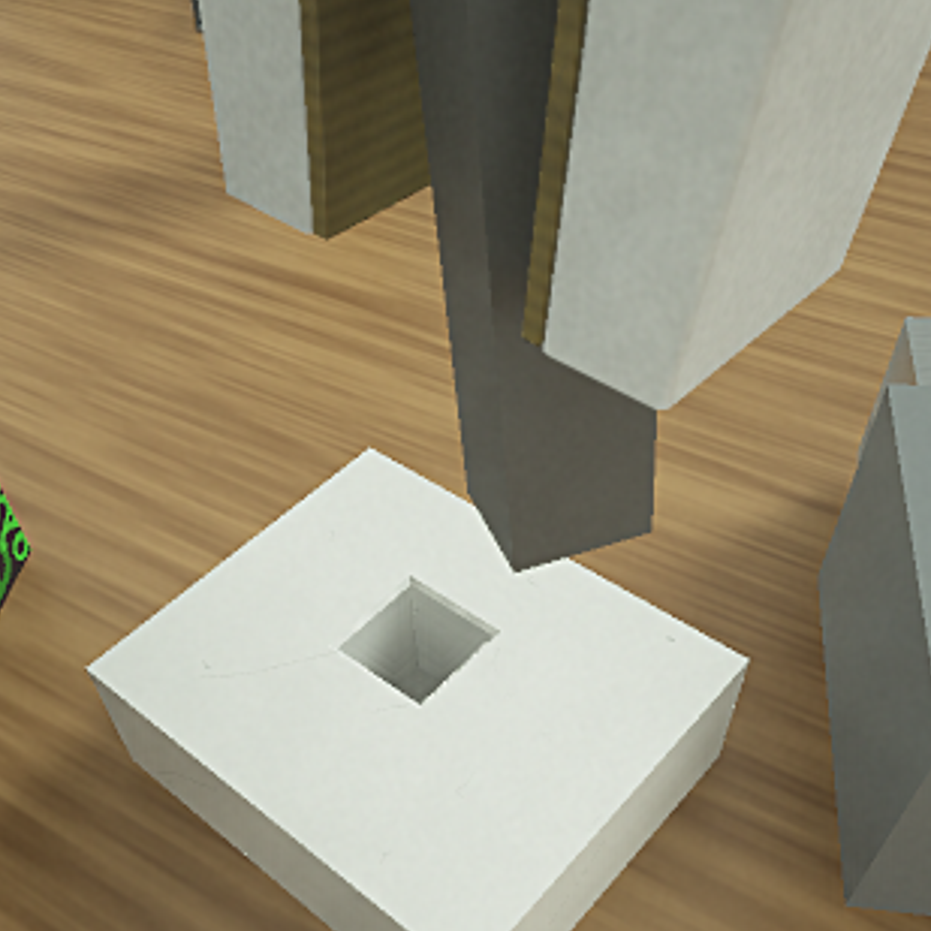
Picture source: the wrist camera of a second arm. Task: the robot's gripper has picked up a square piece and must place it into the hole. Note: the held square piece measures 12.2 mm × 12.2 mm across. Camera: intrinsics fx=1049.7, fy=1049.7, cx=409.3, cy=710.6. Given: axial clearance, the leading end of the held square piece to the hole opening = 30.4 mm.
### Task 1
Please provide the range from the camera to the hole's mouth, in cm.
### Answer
12.3 cm
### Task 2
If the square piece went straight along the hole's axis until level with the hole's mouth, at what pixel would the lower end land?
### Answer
(543, 715)
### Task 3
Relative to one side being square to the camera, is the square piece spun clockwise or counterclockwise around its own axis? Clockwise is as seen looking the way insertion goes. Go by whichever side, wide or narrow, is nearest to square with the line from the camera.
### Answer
counterclockwise
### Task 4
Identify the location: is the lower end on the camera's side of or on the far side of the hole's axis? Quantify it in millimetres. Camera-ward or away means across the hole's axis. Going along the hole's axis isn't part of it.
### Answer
camera's side, 11.5 mm
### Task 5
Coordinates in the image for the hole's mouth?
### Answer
(414, 638)
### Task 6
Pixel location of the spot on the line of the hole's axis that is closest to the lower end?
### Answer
(394, 431)
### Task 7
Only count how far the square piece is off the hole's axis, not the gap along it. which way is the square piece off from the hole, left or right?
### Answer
right
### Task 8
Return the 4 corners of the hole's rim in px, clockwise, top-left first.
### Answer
(336, 645), (410, 580), (493, 632), (419, 701)
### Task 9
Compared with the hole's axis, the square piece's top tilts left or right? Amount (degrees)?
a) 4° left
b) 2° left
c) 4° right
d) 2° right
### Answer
a
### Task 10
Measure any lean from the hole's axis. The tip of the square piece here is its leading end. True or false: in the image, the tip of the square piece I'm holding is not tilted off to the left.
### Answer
True
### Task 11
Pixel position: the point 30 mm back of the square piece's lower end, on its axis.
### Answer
(540, 141)
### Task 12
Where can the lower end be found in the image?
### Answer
(556, 511)
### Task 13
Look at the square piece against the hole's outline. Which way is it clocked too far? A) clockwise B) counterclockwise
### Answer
A
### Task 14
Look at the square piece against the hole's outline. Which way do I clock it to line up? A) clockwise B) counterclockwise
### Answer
B
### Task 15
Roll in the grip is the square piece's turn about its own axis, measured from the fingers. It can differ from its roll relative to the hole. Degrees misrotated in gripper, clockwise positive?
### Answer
+31°
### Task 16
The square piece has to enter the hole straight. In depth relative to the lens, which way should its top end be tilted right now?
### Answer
Toward the lens
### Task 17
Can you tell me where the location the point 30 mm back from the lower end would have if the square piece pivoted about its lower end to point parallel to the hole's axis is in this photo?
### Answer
(578, 162)
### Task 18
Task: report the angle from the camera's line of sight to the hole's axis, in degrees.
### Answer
40°
